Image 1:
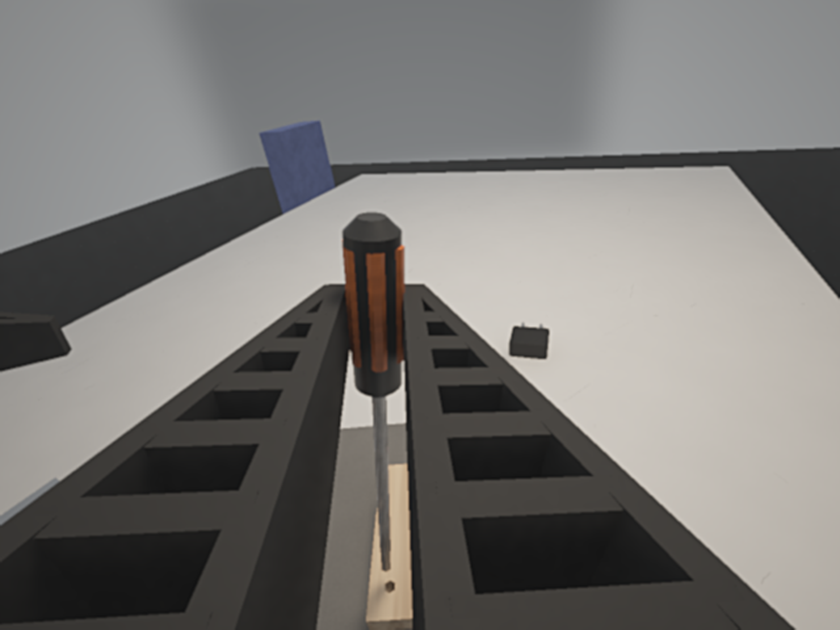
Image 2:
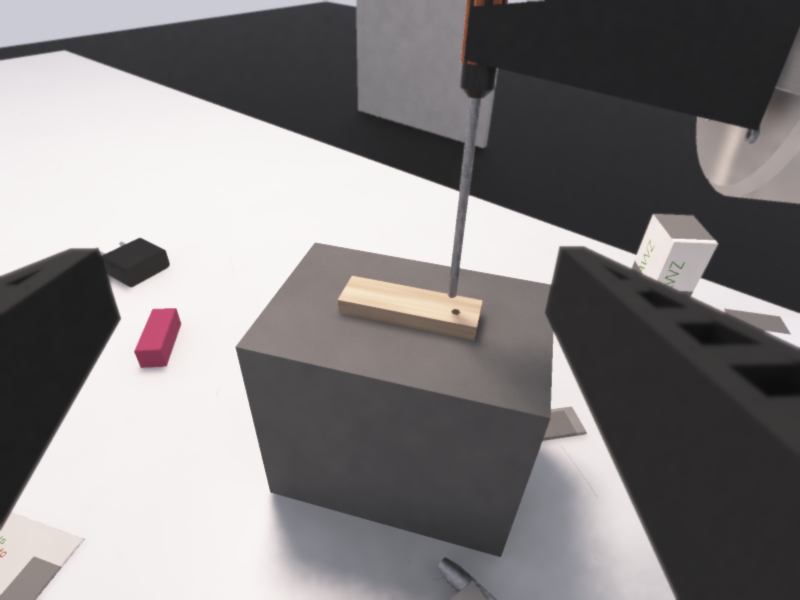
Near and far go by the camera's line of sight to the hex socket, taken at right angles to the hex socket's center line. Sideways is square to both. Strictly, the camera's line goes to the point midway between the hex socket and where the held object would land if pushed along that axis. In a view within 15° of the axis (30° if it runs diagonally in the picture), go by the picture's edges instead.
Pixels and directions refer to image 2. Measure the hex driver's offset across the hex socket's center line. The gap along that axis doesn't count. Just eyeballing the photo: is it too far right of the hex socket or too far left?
It's too far left.

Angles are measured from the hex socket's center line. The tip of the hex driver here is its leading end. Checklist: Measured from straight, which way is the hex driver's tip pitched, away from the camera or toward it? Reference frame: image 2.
The tip is pitched 8° toward the camera.
